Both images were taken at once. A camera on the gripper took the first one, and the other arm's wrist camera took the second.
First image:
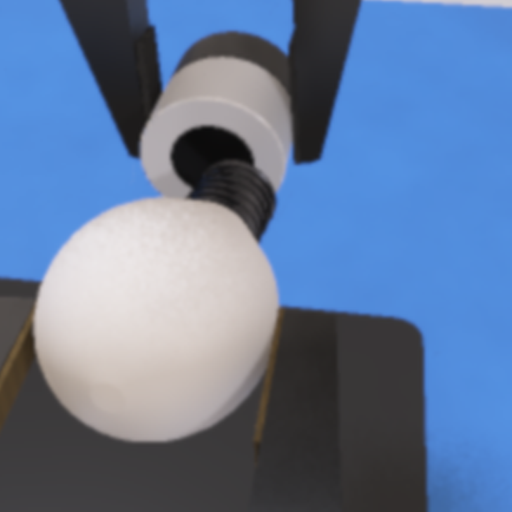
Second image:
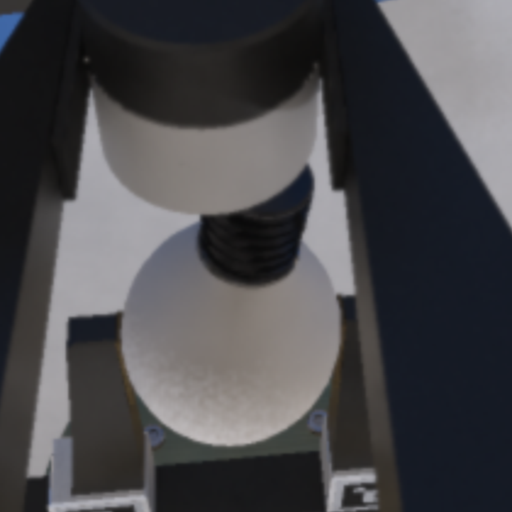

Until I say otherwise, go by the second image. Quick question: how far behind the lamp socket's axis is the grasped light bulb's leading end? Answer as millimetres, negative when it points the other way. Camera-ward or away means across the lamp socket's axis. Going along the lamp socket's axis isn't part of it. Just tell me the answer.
0.1
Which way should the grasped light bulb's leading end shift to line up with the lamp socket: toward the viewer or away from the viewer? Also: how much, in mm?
0.1 mm toward
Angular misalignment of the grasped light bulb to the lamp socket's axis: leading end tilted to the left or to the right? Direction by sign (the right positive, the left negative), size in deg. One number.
8
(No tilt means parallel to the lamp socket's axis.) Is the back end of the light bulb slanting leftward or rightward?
It slants leftward.
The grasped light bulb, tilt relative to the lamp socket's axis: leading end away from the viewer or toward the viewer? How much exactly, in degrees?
6 degrees away
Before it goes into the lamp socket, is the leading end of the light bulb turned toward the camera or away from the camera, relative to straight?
away
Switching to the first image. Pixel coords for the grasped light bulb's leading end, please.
(238, 195)
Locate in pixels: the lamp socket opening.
(212, 161)
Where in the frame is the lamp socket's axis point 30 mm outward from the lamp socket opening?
(171, 275)
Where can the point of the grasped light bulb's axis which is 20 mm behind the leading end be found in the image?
(194, 263)
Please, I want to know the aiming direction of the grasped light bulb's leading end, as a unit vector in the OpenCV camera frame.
[0.16, -0.40, 0.90]
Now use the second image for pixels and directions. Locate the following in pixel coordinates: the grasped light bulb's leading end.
(262, 173)
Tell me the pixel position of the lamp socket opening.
(209, 127)
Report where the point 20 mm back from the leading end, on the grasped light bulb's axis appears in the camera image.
(242, 273)
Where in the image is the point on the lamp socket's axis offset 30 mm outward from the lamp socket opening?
(217, 266)
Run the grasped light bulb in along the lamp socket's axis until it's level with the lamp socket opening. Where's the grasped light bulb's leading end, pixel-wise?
(262, 124)
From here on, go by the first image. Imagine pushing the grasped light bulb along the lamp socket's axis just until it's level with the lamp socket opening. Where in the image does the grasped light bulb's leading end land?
(248, 162)
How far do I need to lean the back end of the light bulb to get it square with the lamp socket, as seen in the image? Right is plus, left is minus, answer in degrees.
10°
